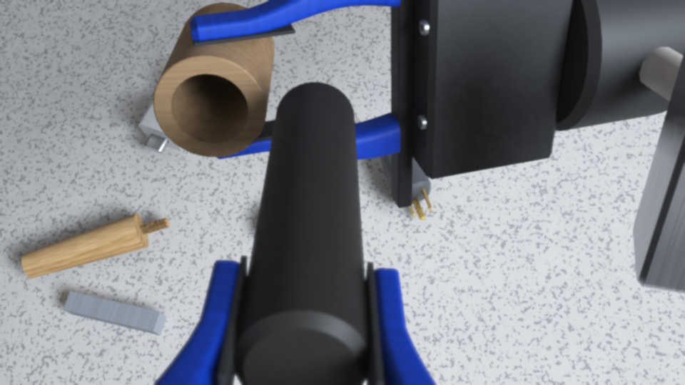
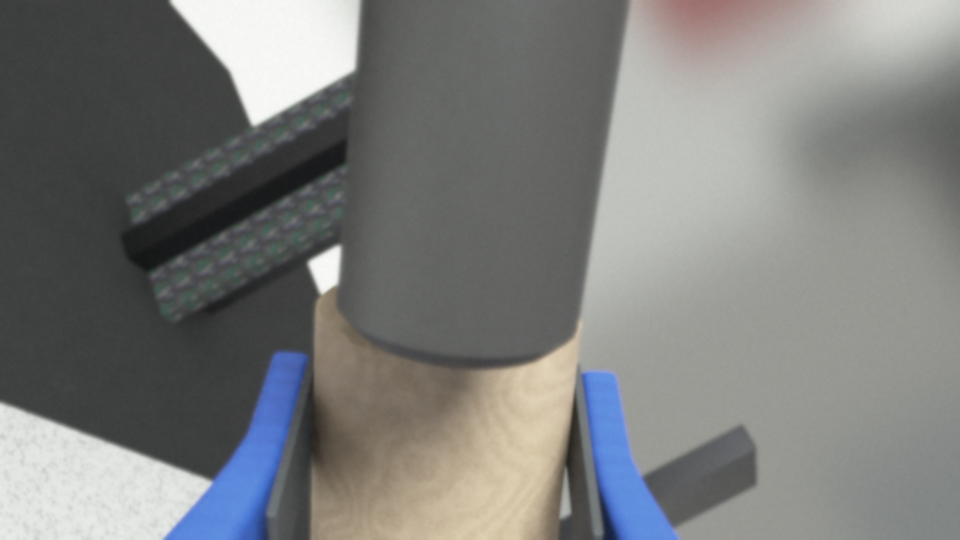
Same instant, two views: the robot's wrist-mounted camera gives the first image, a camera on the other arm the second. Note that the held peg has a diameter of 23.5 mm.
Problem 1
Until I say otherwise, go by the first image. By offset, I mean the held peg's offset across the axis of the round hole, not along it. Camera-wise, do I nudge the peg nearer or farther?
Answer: farther
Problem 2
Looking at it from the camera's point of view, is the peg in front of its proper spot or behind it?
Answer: front
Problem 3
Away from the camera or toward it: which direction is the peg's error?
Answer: Toward the camera.
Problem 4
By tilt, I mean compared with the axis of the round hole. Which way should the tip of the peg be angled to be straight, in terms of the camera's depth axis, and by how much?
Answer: Toward the camera, 3°
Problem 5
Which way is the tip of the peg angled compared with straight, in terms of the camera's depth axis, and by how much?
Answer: Away from the camera, 3°
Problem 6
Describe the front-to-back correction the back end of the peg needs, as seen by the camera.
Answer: Leaning away from the camera
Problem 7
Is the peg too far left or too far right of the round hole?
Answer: right
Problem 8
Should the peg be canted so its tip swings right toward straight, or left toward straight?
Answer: Left
